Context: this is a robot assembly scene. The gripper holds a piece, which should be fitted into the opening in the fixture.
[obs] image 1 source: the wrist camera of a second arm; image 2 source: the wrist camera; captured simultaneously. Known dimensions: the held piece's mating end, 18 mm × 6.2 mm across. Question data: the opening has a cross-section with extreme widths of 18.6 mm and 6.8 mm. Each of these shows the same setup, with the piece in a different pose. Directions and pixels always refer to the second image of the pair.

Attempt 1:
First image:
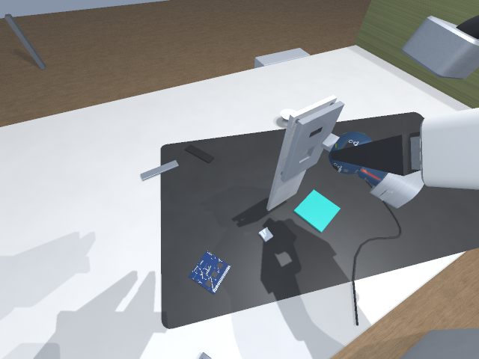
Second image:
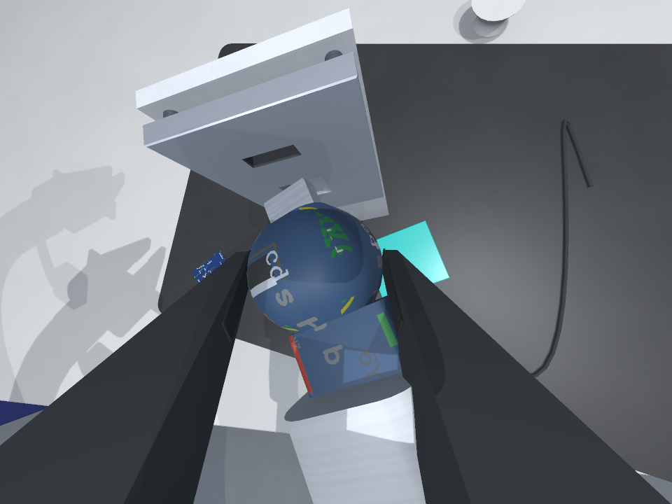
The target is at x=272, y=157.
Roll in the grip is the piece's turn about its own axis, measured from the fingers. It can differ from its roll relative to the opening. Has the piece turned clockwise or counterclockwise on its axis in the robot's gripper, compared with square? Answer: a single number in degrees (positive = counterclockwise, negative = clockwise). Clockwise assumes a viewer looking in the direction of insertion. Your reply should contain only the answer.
26

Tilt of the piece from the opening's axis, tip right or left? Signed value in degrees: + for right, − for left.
-13

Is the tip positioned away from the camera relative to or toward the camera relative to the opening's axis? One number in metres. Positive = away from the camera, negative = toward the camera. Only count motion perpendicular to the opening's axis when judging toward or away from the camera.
0.0010

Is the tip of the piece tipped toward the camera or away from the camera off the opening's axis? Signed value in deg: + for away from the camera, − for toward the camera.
5

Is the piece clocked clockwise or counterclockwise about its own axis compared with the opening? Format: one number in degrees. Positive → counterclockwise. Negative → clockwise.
11

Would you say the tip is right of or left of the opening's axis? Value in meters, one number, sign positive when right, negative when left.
0.0037

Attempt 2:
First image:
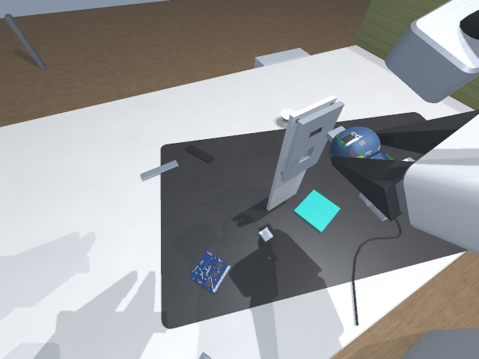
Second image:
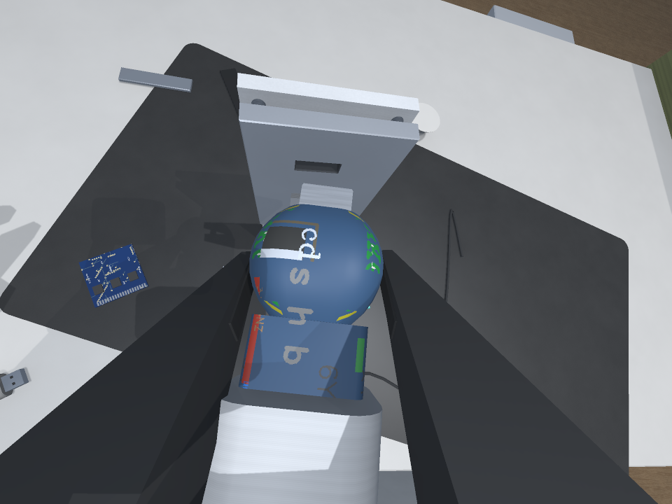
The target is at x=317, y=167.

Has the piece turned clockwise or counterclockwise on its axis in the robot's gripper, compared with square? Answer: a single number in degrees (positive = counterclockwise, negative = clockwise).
-3

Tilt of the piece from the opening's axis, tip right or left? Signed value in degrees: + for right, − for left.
9

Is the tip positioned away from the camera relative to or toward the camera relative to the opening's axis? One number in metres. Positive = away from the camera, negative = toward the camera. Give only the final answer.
-0.0139

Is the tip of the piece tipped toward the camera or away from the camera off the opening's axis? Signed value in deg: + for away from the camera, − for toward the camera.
2

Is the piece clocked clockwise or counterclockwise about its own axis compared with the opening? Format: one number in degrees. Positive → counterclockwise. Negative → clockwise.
8

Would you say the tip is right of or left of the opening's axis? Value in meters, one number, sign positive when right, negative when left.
0.0036

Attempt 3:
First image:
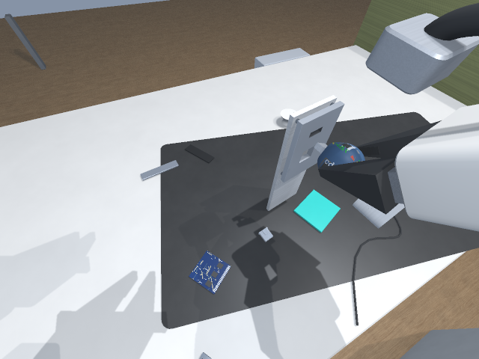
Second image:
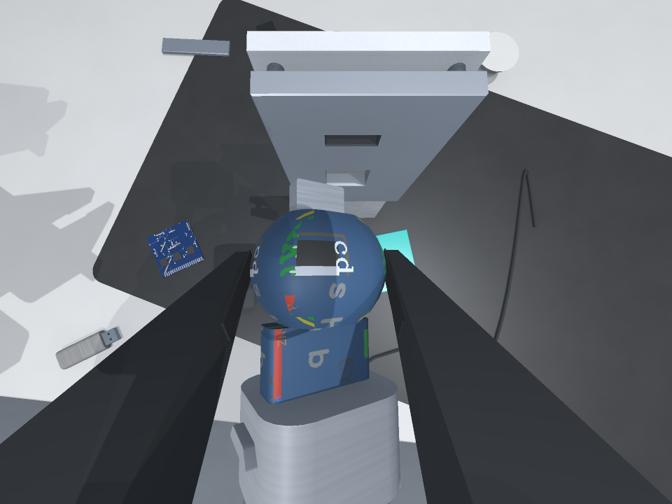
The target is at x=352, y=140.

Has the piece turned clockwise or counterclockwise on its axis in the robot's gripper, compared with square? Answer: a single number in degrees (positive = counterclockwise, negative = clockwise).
-31

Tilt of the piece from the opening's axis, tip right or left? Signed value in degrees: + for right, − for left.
0

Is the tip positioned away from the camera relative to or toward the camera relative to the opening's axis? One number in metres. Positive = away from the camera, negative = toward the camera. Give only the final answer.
-0.0008

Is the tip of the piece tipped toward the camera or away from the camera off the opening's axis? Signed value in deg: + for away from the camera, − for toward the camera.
0

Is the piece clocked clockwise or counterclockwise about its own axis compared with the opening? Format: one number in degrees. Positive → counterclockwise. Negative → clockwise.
-31

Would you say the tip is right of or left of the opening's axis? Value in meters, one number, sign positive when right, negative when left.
-0.0125

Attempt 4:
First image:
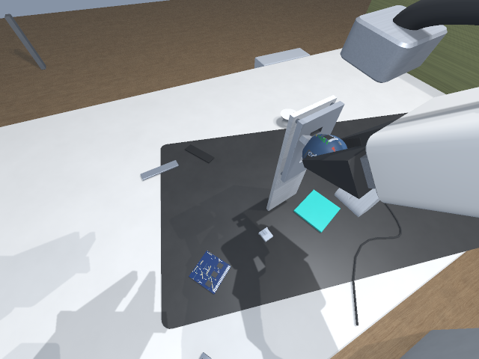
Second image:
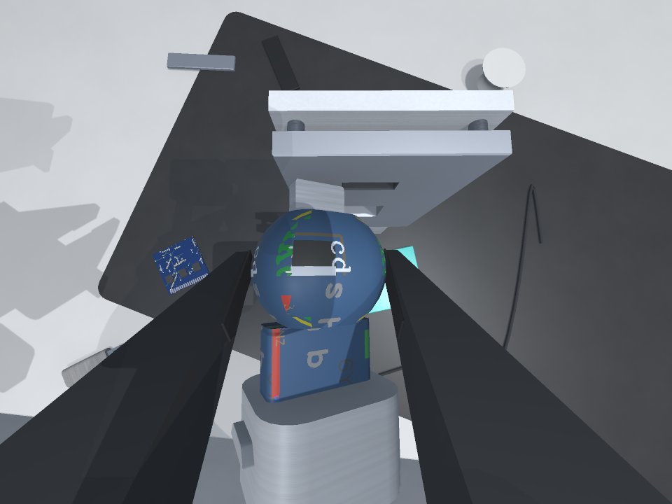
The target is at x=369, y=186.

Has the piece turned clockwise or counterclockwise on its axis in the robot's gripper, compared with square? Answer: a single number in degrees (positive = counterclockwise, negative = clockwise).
-28

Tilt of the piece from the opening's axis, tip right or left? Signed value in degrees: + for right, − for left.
0

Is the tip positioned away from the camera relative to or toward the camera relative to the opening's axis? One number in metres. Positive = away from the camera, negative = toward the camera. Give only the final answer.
-0.0024

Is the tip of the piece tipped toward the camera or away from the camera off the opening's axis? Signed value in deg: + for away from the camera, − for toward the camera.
0

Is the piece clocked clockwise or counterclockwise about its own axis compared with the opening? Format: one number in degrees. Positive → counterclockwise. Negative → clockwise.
-28

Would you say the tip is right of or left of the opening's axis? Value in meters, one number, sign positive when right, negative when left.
-0.0182

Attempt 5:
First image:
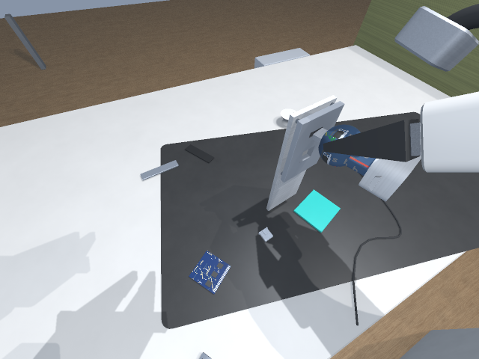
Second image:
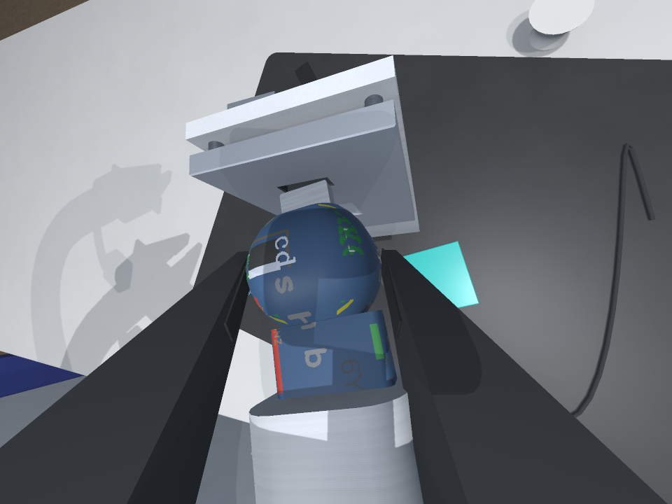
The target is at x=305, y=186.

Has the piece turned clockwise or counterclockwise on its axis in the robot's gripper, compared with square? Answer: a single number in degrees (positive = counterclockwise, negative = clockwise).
18

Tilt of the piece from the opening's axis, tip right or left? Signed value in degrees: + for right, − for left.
-6

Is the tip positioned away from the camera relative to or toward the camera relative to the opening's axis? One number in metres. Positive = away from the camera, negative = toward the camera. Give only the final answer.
0.0000

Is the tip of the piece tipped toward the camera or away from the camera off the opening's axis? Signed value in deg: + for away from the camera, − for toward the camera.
8

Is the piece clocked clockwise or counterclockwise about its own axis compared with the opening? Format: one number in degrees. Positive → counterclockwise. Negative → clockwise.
-2

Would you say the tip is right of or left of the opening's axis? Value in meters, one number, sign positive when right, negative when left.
-0.0001

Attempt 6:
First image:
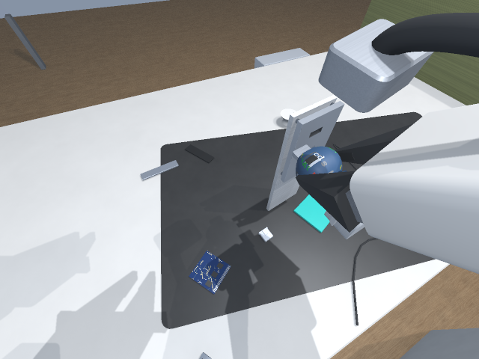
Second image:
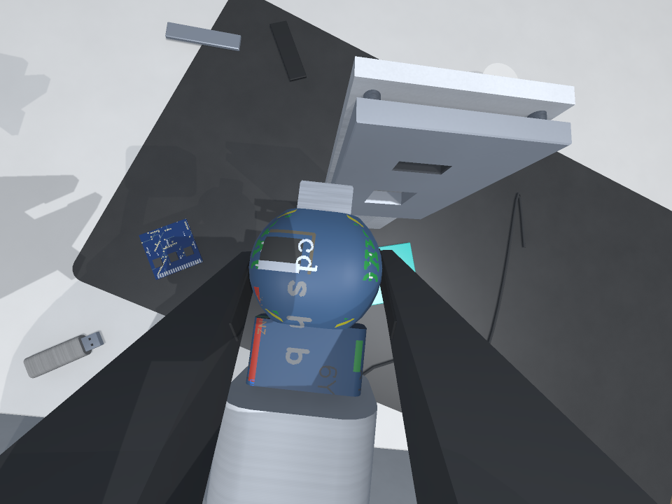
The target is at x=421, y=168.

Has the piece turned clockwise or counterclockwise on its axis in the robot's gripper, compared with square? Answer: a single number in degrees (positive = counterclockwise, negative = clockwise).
0

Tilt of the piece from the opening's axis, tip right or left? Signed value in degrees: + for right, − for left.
4

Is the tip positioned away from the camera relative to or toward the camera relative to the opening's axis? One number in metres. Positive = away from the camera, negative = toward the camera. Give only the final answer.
-0.0078

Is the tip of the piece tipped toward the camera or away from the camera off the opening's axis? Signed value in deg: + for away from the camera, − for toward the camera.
1

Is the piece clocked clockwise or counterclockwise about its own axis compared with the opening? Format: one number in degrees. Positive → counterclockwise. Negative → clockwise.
6

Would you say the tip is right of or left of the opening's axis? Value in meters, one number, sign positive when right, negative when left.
-0.0330
